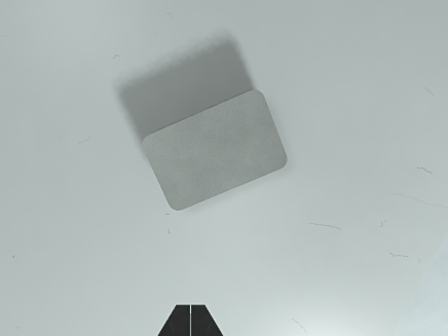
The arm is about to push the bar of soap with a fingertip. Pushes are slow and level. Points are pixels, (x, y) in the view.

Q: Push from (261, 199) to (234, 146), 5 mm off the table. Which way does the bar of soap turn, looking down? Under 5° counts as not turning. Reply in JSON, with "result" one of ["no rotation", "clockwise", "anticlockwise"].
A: {"result": "anticlockwise"}

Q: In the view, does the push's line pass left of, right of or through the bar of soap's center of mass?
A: Right of it

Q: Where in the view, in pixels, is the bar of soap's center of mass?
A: (214, 149)
